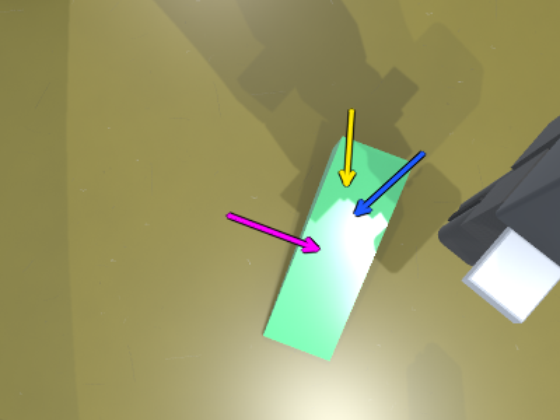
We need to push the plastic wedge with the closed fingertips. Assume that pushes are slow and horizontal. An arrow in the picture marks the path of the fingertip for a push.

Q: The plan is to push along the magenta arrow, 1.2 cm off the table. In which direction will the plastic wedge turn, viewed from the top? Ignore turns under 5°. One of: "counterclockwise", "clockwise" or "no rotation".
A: counterclockwise
